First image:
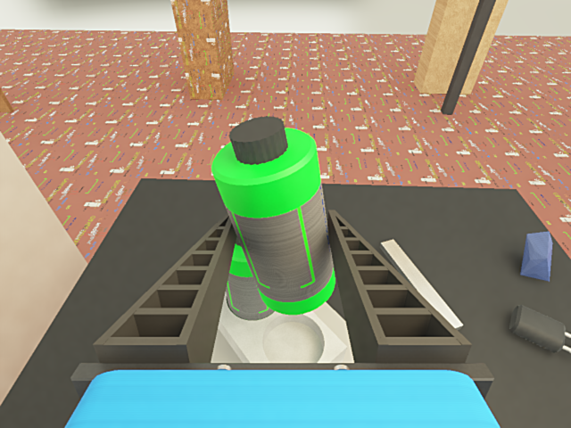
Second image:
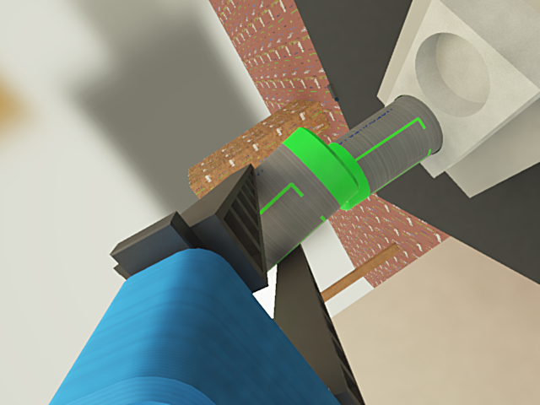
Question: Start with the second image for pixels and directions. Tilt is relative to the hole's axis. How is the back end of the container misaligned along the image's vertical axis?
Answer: Tilted down
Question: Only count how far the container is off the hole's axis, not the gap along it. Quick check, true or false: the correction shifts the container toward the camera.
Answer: False
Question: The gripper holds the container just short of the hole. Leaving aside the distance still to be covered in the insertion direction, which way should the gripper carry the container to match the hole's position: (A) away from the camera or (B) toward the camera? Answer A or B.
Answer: A
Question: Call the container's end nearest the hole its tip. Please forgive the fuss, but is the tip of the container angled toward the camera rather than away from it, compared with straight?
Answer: Yes
